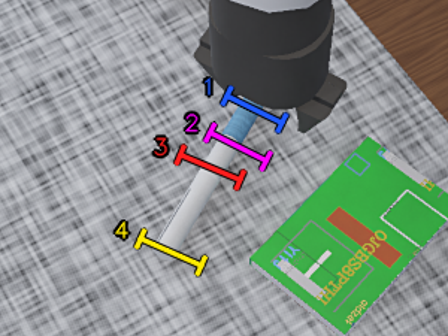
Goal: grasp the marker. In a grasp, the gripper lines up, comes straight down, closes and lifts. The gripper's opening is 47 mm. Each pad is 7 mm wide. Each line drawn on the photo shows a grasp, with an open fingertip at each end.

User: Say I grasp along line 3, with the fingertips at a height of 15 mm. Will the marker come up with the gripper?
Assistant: No.
